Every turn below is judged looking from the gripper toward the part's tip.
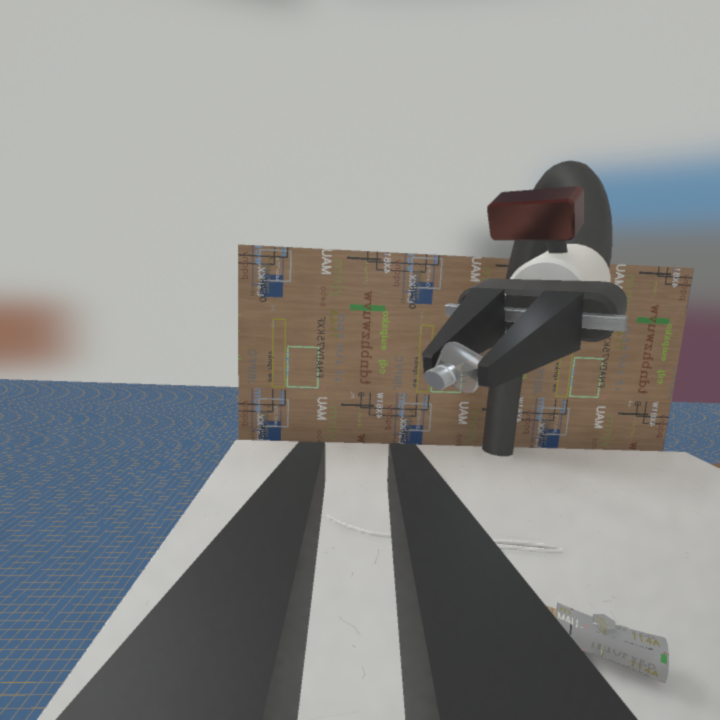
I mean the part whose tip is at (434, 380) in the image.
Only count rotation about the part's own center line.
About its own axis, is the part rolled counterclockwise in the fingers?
Yes
